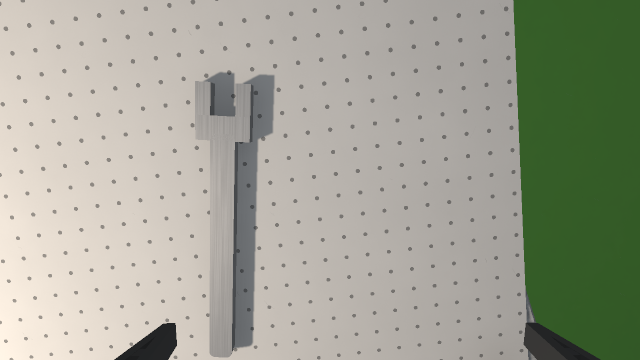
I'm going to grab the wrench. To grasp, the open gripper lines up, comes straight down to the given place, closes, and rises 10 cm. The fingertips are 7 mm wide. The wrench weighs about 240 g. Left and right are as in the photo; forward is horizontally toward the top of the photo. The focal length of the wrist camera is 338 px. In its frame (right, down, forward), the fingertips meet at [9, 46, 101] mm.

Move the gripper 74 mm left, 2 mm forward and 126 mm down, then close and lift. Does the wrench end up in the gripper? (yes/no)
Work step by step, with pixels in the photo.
Open fingertips: [143, 215] and [300, 216]
Their height above the table: 6 mm
Way in: clear.
The fingers overlap it by 3 mm from their tips.
Width at the pads: 15 mm
Once gripped, the pads press on it head-on.
Weight: about 240 g
Center of mass: [223, 214], 1 mm horizontally from the middle of where it's gripped
The pads can hold that.
Answer: yes

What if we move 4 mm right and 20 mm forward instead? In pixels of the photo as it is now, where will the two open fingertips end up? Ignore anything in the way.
[183, 269] and [543, 269]

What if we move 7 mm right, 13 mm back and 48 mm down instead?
[238, 294] and [471, 294]
